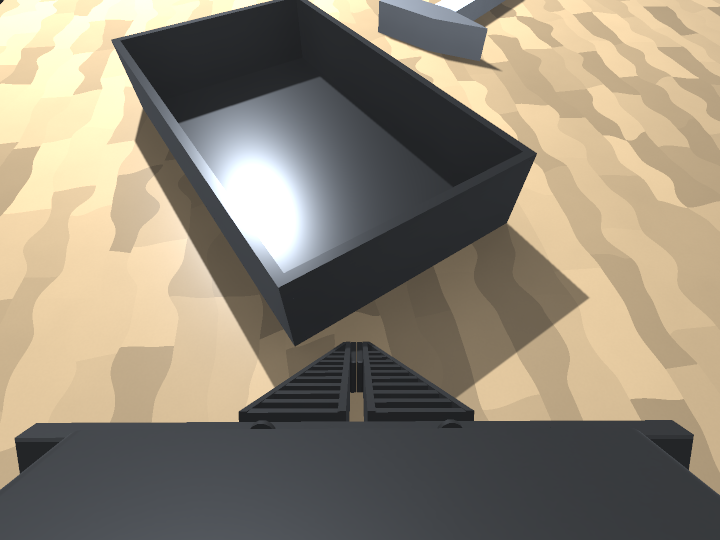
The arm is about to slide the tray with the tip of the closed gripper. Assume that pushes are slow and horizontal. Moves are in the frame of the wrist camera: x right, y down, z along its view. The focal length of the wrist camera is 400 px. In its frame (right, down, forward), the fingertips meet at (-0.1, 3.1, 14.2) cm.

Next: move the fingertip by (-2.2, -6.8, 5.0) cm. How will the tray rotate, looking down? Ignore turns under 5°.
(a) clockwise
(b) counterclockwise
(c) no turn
c

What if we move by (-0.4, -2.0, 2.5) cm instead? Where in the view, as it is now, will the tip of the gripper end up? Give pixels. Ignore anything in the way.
(348, 295)
